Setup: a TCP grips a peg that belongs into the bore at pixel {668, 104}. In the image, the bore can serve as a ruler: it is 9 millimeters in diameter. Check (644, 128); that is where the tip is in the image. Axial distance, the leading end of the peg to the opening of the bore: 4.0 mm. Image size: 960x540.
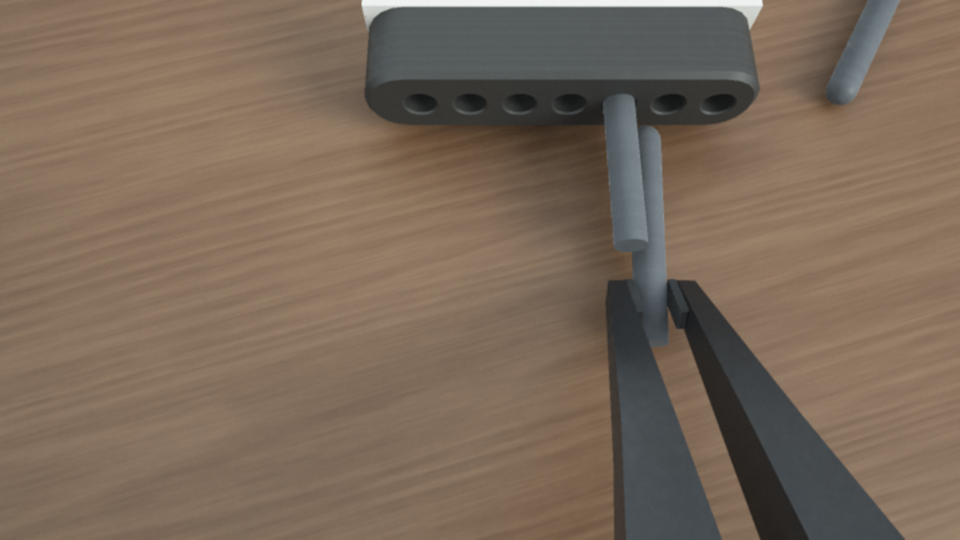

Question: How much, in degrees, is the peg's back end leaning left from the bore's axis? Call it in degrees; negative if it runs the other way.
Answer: 3

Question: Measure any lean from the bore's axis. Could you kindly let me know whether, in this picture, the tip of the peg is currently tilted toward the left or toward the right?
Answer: The tip is tilted toward the right.

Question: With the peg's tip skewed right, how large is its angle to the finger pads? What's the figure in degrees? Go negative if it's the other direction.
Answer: 3

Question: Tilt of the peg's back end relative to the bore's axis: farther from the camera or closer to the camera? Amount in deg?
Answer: farther, 1°

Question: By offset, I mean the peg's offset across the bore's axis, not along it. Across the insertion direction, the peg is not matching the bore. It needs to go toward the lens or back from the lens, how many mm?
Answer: Toward the lens, 3.7 mm.
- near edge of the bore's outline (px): (667, 95)
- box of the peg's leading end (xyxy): [637, 124, 651, 131]
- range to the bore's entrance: 20.3 cm
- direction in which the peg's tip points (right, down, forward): [0.05, -0.94, 0.33]
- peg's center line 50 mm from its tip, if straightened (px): (661, 294)
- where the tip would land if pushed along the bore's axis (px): (643, 116)
